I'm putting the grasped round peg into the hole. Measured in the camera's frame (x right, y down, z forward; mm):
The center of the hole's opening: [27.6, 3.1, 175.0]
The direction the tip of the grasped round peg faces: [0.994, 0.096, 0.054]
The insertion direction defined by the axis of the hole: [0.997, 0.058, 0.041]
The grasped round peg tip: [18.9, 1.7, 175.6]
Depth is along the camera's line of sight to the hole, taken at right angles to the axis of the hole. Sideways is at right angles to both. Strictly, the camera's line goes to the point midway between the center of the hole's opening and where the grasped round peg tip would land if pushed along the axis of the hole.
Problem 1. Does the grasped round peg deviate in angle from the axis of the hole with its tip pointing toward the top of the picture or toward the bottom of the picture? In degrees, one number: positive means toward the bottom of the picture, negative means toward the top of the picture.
2
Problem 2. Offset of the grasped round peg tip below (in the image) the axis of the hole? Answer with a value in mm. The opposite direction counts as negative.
-1
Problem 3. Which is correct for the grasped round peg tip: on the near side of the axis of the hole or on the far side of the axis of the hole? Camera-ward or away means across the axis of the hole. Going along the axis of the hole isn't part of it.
far side
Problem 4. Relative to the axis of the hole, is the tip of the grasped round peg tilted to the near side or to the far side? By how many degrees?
far side, 1°
